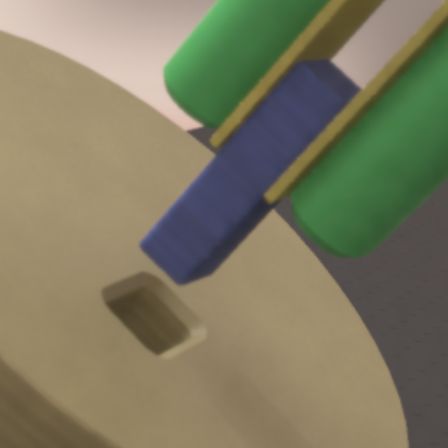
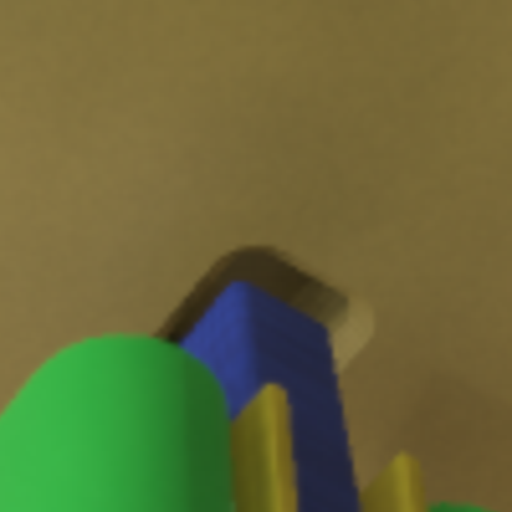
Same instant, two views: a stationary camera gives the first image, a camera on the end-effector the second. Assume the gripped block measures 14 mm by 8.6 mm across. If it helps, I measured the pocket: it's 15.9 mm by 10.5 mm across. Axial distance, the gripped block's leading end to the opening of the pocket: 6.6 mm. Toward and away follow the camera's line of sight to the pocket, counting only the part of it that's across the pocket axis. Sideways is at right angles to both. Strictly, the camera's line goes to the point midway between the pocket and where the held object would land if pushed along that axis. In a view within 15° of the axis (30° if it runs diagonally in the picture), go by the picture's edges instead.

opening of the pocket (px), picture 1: (155, 313)
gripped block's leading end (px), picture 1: (175, 260)
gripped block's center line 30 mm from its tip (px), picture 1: (327, 91)
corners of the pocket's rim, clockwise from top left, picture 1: (105, 298), (153, 277), (202, 328), (157, 352)
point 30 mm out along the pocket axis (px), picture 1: (302, 155)
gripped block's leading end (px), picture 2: (228, 371)
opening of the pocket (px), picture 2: (243, 358)
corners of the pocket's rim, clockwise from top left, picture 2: (248, 253), (365, 318), (238, 454), (125, 397)
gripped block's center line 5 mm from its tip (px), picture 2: (232, 413)
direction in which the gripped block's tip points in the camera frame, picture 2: [-0.02, -0.64, 0.77]
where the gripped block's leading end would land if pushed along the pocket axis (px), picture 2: (224, 314)
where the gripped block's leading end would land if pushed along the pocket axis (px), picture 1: (145, 292)
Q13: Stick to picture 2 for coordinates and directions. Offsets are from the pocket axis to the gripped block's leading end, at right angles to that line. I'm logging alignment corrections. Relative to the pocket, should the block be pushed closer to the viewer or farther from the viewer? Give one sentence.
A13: It should be pushed farther from the viewer.
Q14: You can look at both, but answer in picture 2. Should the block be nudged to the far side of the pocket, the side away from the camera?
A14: Yes
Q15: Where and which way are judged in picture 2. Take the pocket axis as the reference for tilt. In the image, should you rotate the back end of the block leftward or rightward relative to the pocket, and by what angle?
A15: Leftward, 1.7°
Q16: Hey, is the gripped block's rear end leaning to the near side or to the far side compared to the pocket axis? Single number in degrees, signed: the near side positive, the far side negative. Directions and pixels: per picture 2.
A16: +4.0
